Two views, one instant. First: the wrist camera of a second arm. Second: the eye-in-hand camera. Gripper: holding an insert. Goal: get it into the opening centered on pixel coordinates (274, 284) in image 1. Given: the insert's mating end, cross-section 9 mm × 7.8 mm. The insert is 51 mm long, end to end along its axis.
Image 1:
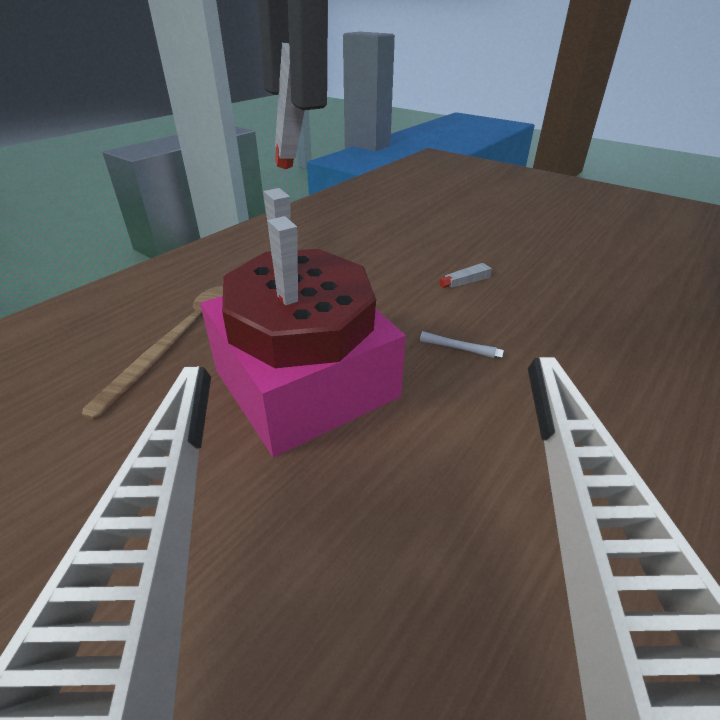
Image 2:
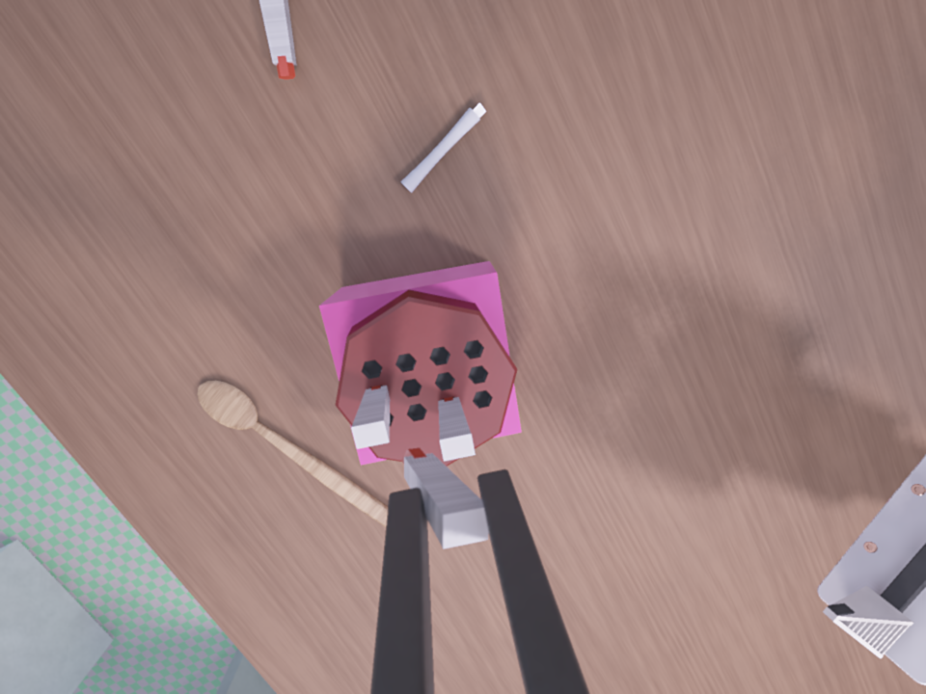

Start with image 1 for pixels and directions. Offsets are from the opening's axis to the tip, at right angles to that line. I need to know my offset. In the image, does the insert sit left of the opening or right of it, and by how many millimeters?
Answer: Right of it, 10 mm
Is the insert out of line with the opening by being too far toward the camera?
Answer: No
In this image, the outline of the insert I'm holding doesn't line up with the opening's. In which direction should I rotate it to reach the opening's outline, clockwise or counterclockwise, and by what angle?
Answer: Counterclockwise, 12°.
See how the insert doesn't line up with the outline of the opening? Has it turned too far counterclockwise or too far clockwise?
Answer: clockwise
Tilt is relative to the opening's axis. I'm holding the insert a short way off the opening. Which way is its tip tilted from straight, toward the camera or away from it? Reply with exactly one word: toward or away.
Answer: away
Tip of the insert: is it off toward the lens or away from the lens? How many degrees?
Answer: Away from the lens, 15°
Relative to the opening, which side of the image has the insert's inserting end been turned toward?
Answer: Left
